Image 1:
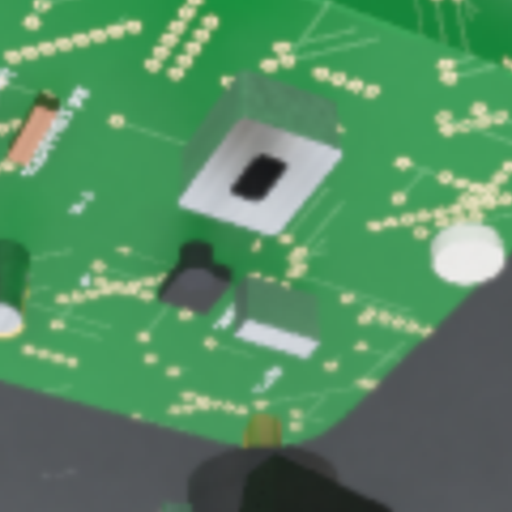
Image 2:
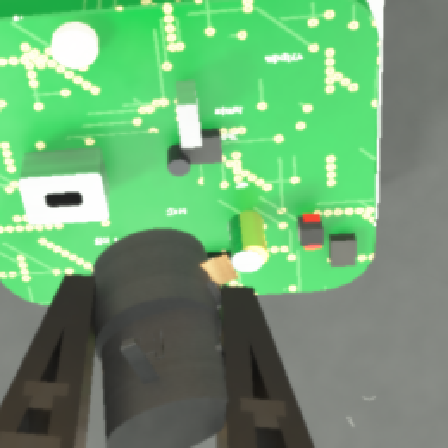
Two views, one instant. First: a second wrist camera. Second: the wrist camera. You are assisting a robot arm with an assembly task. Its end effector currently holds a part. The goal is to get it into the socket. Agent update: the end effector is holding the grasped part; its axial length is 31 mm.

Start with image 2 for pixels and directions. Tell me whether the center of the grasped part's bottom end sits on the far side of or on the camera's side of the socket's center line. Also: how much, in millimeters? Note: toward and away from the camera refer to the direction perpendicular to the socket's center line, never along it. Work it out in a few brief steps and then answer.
Image 2: tip at (145, 239), socket at (63, 199)
Image 1: tip at (260, 427), socket at (258, 178)
Let g be the gap along the axis, d the offset away from image 2's camera, and s the offset to the right in image 2
s ≈ 13.6 mm
In image 2 it looks 4.5 mm out along the axis: 0.72 g + 0.69 d - 0.04 s = 4.5
In image 1 it looks 23.8 mm out along the axis: 0.75 g - 0.41 d + 0.51 s = 23.8
Solving: g = 16.9 mm, d = -10.3 mm
Answer: 10.3 mm to the camera's side

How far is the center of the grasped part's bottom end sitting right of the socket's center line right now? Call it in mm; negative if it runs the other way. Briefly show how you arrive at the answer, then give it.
Tip at (145, 239), socket at (63, 199)
Gap along the axis ≈ 16.8 mm
Pushed straight in, it lands at (145, 160)
Its miss has a component of 79.6 px right
Scale that way ≈ 5.86 px/mm
Offset = 79.6 / 5.86 = 13.6 mm
Answer: +13.6

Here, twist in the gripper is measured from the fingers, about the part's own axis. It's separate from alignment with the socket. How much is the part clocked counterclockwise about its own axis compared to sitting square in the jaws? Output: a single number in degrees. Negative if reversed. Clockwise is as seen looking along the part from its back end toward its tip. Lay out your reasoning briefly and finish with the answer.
Across its tip, its midline runs from (127, 246) to (164, 232)
Square in the fingers, that would run from (125, 240) to (165, 238)
So it's rolled about 26° counterclockwise
Answer: +26

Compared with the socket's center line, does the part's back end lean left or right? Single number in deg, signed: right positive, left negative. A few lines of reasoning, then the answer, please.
Tip at (145, 239)
30 mm back along its center line: (168, 421)
If it were straight, that would be at (145, 434)
The difference has a component of 22.1 px right
At about 8.28 px/mm, that's 22.1 / 8.28 = 2.7 mm
Its back end leans asin(2.7 / 30) = 5° that way, so its tip points left
Answer: +5

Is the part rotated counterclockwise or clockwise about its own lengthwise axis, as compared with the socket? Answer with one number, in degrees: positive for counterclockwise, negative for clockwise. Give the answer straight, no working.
+17

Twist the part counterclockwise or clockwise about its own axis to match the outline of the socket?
Clockwise

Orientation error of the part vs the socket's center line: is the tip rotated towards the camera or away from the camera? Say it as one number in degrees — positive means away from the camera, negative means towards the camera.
+5

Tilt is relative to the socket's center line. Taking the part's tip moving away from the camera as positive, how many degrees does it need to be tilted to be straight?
-5°
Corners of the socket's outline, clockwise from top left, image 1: (258, 153), (289, 164), (258, 203), (228, 193)
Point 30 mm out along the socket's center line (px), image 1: (266, 460)
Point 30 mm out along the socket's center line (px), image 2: (46, 355)
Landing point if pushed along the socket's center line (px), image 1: (257, 285)

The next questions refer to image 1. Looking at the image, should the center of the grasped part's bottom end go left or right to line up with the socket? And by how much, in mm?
0.4 mm right

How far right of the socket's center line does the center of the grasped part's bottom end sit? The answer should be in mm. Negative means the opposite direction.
-0.4

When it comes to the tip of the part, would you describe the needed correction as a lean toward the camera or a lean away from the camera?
Away
